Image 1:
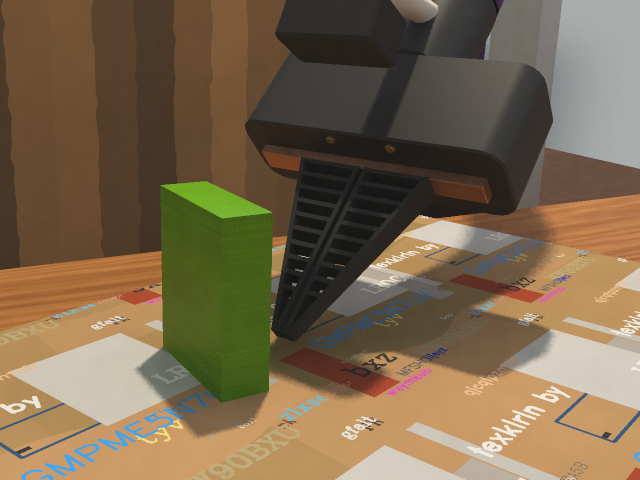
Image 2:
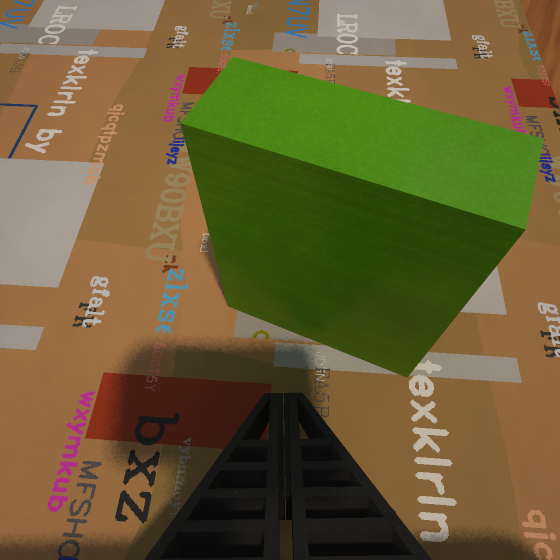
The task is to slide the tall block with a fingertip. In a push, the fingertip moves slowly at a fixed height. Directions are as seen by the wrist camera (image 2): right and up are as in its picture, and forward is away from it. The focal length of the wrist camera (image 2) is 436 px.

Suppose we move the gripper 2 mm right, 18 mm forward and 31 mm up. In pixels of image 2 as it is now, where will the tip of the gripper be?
(288, 291)

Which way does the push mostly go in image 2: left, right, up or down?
up

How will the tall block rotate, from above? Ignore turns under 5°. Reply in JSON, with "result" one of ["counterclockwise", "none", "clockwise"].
{"result": "clockwise"}

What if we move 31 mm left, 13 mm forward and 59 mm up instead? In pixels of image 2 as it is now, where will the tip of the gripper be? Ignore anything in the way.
(184, 200)

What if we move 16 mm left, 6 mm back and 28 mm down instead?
(224, 515)

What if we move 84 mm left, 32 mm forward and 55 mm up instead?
(45, 223)
